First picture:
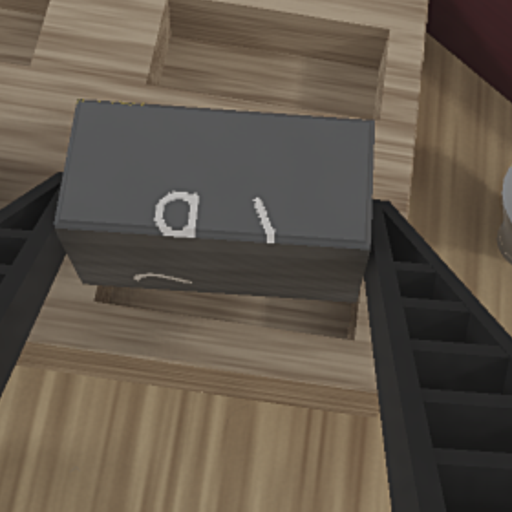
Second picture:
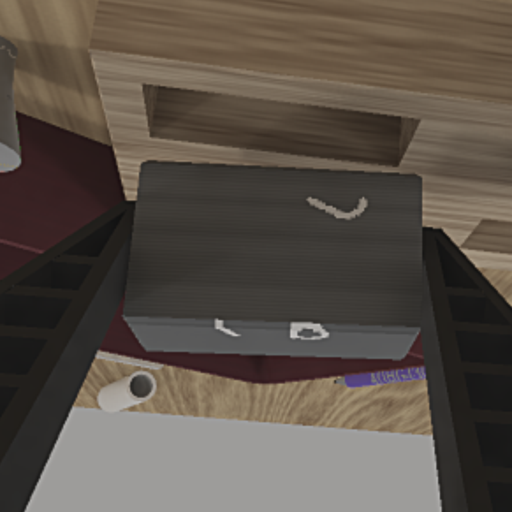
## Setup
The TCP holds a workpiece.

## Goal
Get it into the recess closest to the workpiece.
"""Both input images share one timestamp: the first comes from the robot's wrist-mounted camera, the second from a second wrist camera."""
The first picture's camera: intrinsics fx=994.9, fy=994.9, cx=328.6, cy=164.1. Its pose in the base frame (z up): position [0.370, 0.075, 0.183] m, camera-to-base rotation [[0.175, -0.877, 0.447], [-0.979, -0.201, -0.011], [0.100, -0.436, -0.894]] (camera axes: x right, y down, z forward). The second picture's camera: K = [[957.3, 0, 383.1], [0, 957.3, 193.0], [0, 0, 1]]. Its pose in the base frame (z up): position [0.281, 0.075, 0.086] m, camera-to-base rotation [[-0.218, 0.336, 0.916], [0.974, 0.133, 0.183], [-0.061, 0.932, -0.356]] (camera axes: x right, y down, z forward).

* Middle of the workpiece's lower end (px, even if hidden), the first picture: [226, 236]
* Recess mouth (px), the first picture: [235, 262]
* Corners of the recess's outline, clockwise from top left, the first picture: [120, 188], [367, 226], [354, 340], [93, 301]
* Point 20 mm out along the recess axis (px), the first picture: [236, 218]
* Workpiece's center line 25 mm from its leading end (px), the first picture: [219, 172]
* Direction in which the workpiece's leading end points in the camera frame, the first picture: [-0.06, 0.43, 0.90]
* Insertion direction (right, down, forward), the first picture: [-0.10, 0.44, 0.89]
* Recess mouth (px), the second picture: [280, 128]
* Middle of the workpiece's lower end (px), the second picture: [283, 188]
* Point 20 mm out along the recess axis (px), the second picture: [267, 240]
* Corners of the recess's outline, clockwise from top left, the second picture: [141, 83], [421, 119], [398, 167], [149, 137]
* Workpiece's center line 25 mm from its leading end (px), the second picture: [274, 336]
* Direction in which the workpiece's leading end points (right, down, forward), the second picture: [0.02, -0.93, 0.36]
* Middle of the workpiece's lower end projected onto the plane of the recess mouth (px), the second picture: [289, 131]
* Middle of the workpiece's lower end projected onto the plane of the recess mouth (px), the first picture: [226, 258]
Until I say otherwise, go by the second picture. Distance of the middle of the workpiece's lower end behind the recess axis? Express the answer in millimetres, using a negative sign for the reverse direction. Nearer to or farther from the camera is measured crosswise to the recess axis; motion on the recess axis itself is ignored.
1
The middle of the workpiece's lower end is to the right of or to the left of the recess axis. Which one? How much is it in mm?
Right, 2 mm
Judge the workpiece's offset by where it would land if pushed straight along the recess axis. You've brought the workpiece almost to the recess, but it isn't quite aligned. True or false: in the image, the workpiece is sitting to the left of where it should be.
False
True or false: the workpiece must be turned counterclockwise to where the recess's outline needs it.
False
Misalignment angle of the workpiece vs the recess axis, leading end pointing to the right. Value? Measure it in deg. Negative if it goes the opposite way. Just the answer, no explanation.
-3
